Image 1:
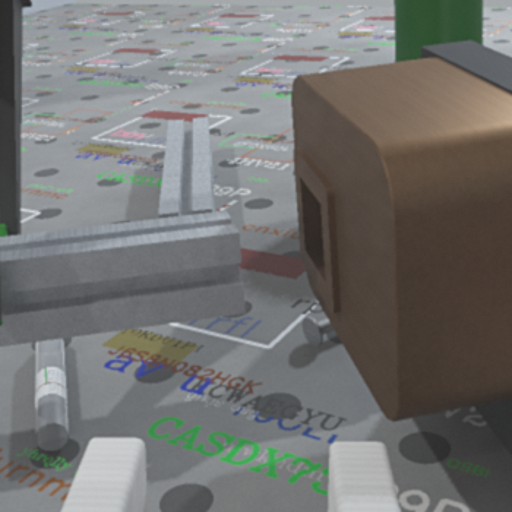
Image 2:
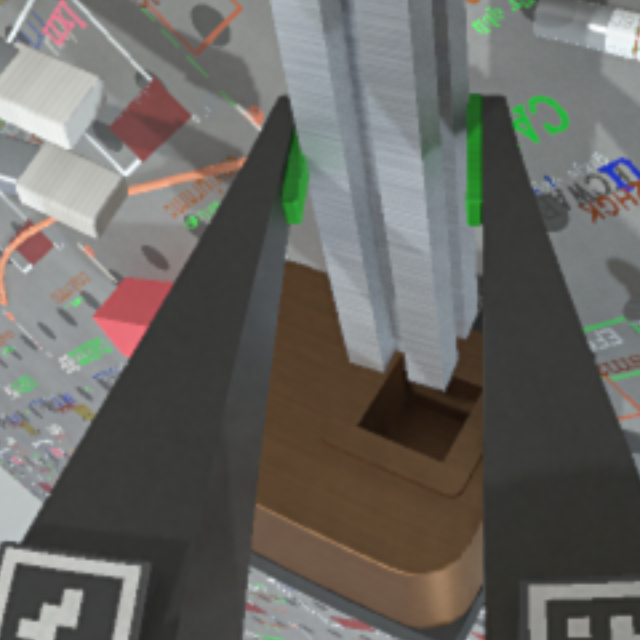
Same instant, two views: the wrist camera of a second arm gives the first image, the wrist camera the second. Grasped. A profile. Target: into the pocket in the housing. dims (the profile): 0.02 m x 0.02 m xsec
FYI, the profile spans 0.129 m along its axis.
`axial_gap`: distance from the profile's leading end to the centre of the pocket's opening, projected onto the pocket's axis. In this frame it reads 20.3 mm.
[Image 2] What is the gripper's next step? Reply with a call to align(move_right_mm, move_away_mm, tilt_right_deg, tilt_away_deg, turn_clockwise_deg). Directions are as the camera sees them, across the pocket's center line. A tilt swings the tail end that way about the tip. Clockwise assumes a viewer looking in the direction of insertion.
align(-0.3, -4.8, 1, 2, 6)
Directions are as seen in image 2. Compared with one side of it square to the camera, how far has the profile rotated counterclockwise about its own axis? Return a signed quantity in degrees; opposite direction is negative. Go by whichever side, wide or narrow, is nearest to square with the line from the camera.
-28
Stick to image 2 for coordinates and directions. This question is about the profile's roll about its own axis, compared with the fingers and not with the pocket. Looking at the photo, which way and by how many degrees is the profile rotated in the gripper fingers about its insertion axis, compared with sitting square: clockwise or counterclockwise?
clockwise, 19°
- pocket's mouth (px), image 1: x=312, y=228
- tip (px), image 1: x=235, y=260
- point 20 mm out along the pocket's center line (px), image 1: x=233, y=240
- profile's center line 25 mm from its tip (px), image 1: x=132, y=273
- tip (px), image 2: x=414, y=336
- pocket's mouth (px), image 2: x=421, y=407
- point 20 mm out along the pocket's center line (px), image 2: x=415, y=356
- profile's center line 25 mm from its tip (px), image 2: x=404, y=261
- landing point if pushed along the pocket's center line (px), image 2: x=420, y=388
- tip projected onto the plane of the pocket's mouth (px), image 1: x=315, y=247
